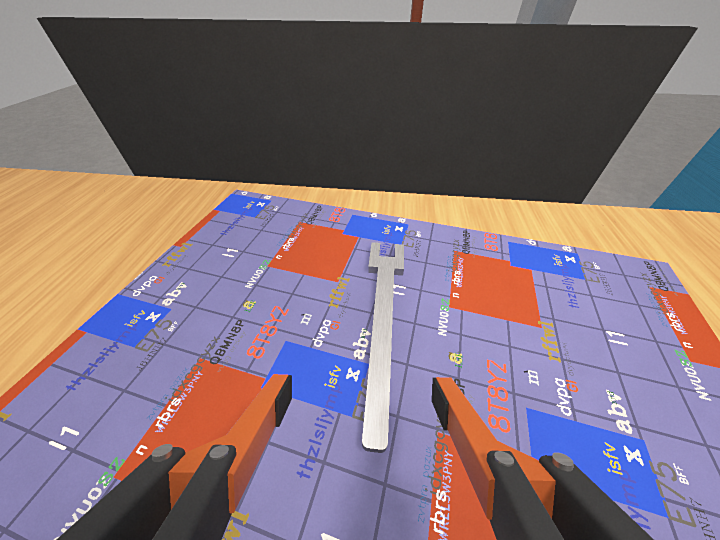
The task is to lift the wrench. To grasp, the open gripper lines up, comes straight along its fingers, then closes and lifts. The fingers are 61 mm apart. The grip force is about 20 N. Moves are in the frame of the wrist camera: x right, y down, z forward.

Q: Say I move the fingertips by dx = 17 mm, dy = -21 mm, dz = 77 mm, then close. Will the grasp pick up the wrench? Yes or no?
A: Yes

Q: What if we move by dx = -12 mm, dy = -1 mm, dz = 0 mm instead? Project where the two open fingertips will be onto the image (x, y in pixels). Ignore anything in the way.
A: (265, 385) and (404, 387)

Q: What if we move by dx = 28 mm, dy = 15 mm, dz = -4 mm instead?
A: (355, 426) and (500, 429)

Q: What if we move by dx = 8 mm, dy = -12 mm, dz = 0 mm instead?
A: (310, 359) and (450, 362)

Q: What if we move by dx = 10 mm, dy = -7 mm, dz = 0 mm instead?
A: (315, 370) and (455, 372)
